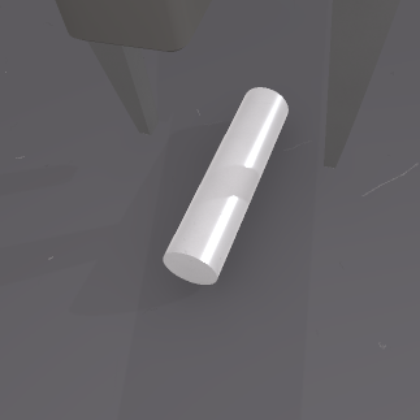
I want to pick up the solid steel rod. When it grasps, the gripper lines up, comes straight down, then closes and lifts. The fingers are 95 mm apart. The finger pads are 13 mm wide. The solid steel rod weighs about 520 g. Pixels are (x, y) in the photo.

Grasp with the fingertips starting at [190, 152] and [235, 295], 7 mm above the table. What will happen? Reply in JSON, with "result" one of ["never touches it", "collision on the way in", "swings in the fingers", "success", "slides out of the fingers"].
{"result": "swings in the fingers"}
